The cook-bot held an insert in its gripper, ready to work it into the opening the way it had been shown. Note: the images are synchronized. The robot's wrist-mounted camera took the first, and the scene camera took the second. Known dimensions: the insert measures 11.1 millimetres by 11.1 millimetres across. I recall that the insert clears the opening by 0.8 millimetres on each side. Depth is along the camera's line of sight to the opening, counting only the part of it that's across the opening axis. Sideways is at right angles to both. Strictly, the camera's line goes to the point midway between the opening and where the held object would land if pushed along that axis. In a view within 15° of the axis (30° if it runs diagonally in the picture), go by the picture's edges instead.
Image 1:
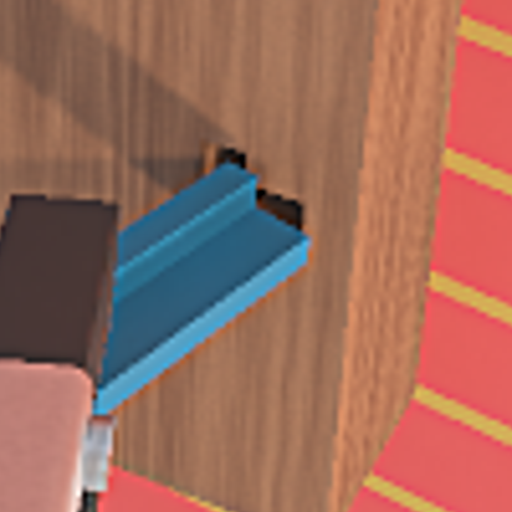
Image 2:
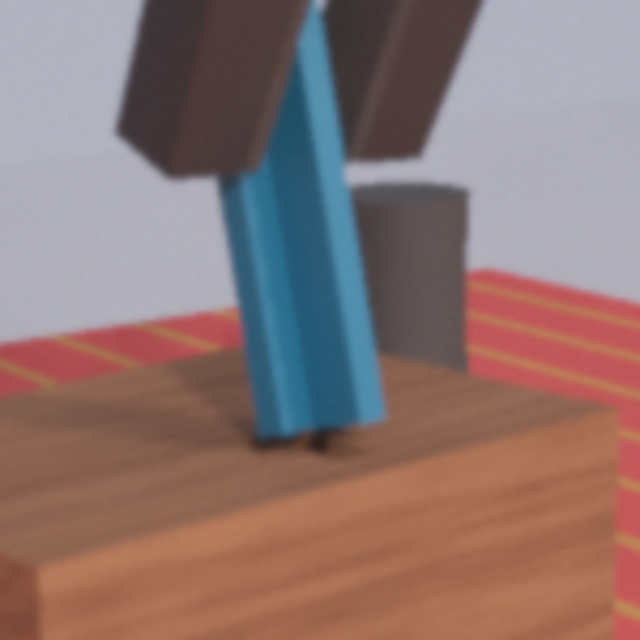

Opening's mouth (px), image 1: [249, 205]
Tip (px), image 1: [266, 226]
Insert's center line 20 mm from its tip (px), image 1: [136, 318]
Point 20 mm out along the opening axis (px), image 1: [160, 311]
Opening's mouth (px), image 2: [314, 444]
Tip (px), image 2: [336, 424]
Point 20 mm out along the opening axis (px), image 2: [311, 249]
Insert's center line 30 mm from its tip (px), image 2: [286, 125]
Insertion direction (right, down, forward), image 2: [0.02, 0.96, 0.28]
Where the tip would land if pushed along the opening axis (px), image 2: [336, 450]
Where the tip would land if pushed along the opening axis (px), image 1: [277, 213]

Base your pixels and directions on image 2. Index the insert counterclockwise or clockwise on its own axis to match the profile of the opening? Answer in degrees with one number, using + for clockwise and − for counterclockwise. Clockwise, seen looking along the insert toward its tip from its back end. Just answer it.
-1

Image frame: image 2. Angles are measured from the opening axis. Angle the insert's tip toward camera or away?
away

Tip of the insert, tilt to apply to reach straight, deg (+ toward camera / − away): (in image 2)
-10°

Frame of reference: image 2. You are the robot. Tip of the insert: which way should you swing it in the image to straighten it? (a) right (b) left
b

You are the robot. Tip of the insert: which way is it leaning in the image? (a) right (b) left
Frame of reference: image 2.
a

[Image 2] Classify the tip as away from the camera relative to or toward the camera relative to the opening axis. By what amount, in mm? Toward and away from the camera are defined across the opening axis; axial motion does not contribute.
Toward, 2.3 mm

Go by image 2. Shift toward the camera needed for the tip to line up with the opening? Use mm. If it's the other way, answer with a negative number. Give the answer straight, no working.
-2.3

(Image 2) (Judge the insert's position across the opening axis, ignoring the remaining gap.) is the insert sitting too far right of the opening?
yes

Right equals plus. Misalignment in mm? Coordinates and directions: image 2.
2.3 mm
